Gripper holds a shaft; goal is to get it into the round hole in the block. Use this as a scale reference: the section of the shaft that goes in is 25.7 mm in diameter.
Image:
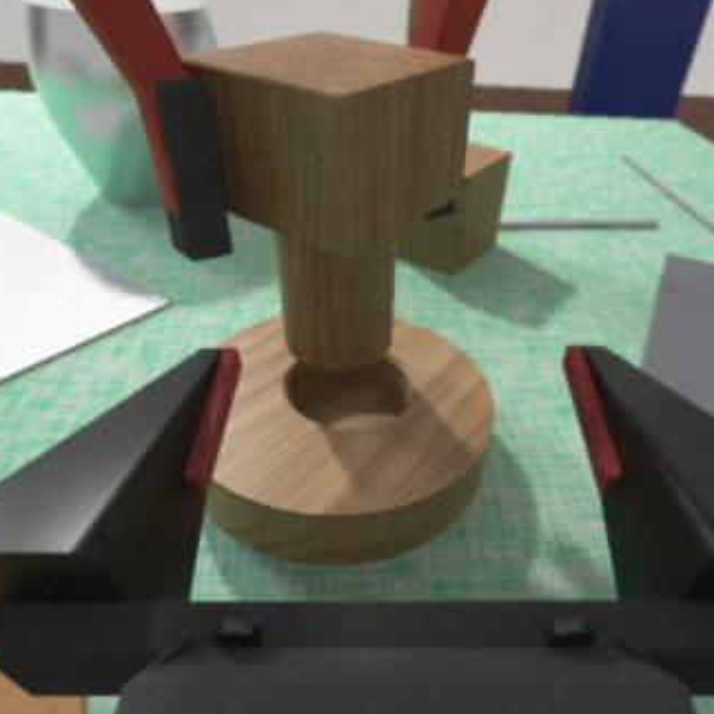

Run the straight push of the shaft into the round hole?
No. Shift the shaft 2.9 mm right and 6.8 mm towards the camera. Then guide it straight in.
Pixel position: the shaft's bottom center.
(339, 336)
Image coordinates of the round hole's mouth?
(350, 383)
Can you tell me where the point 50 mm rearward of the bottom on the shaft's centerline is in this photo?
(332, 115)
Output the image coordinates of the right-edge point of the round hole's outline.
(412, 384)
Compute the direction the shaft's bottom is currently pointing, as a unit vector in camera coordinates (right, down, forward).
[-0.03, 0.77, 0.63]
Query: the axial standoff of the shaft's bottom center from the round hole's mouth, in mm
8.8 mm
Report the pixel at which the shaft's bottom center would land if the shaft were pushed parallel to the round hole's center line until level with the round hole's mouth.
(338, 366)
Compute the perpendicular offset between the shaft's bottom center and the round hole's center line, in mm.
7.4 mm
